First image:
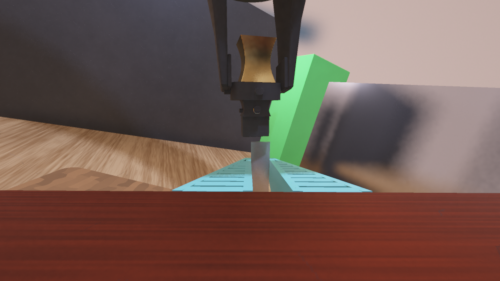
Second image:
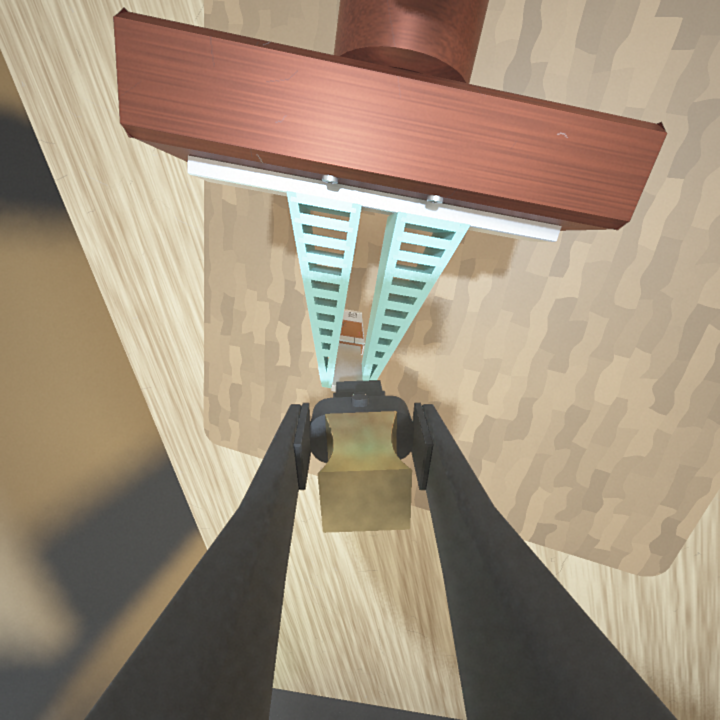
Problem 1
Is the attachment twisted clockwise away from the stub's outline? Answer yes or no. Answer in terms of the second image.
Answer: No
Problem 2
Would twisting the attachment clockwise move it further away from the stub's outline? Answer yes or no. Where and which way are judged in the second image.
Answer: No
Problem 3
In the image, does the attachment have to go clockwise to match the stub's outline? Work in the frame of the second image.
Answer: Yes.
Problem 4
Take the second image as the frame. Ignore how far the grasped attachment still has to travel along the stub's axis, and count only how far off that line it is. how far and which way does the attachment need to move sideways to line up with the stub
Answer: 4.2 mm left
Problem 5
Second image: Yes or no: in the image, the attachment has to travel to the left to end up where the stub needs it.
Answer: Yes
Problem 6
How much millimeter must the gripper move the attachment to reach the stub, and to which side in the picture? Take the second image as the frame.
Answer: 4.2 mm to the left
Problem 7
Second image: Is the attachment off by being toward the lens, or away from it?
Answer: Toward the lens, 2.9 mm.
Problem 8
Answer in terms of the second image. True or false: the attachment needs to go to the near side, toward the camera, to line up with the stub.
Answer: False
